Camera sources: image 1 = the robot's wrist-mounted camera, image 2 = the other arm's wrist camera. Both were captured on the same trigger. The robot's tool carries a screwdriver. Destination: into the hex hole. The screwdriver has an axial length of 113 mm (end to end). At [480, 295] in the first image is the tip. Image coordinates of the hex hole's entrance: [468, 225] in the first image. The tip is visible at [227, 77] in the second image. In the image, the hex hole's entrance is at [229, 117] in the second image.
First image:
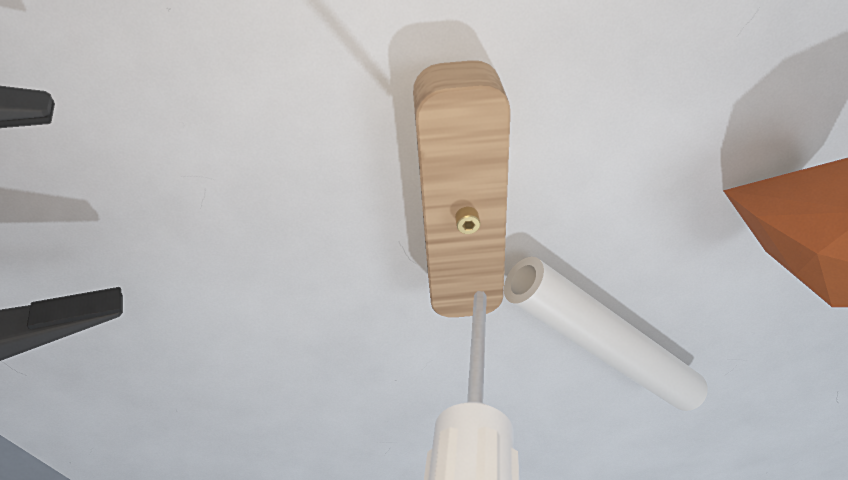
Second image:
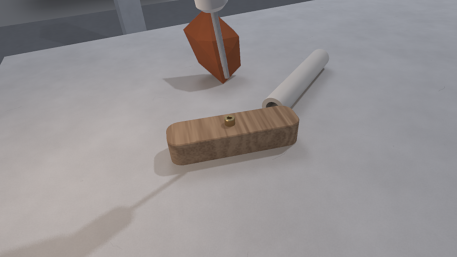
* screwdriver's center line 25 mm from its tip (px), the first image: [477, 350]
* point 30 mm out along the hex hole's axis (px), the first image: [480, 284]
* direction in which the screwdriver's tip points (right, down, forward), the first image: [0.11, -0.53, 0.84]
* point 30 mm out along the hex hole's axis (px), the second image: [227, 83]
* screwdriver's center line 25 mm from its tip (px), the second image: [220, 45]
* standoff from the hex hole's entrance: 34.9 mm
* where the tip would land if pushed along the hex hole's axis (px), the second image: [229, 118]
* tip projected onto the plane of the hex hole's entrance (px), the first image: [466, 225]
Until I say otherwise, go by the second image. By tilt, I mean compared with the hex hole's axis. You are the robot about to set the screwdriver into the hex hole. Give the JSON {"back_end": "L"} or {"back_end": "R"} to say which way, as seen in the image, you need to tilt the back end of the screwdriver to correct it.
{"back_end": "R"}
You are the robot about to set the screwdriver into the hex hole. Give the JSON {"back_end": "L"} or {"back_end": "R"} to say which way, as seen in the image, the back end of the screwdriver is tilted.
{"back_end": "L"}
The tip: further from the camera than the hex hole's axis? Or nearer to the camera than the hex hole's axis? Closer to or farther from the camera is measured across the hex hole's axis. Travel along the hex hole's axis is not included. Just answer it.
nearer
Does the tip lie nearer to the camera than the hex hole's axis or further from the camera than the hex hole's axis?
nearer
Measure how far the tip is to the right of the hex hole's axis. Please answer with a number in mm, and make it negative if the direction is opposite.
-0.1
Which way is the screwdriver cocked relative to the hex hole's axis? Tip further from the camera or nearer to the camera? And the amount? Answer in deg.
11.1 deg further
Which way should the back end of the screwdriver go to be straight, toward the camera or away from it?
Away from the camera, by 11.1°.
